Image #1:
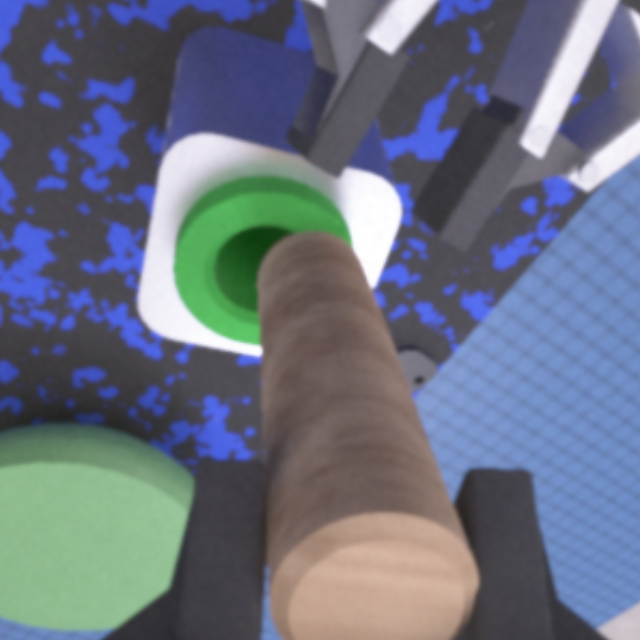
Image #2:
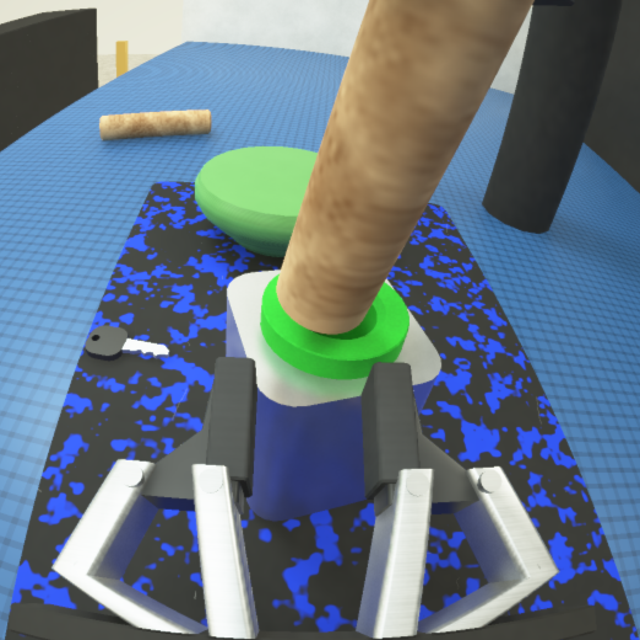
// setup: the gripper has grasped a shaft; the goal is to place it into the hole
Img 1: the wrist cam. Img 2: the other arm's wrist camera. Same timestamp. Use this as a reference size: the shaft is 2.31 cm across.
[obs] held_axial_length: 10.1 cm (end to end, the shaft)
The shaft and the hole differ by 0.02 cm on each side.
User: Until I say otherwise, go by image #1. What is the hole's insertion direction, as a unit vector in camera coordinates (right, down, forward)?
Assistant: [-0.09, -0.68, 0.73]
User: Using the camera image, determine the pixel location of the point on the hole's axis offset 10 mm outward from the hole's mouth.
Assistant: (267, 302)
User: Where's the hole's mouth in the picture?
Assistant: (266, 276)
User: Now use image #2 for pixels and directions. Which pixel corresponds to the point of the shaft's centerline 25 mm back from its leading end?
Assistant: (352, 226)
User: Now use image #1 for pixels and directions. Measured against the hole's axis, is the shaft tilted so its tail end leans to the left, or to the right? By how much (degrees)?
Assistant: 1 degree right
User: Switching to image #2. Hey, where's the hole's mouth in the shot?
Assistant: (337, 304)
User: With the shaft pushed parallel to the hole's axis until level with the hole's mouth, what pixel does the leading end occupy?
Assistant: (316, 323)
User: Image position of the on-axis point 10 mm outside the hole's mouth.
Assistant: (343, 275)
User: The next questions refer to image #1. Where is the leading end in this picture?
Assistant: (312, 281)
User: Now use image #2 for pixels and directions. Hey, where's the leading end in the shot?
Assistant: (320, 299)
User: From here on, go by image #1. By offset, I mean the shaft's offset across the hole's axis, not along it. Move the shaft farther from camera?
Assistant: Yes
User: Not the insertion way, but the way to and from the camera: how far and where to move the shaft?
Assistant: 3 mm farther from the camera
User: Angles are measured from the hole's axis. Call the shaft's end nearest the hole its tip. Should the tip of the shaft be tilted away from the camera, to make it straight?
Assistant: No
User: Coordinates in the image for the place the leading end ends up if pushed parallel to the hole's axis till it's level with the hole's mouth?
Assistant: (309, 260)
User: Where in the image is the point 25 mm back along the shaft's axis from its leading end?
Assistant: (321, 327)
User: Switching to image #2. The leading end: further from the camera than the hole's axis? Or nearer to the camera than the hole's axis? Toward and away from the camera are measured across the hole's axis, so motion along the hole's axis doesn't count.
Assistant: nearer
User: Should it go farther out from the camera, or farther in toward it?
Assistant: Farther out from the camera, 9 mm.
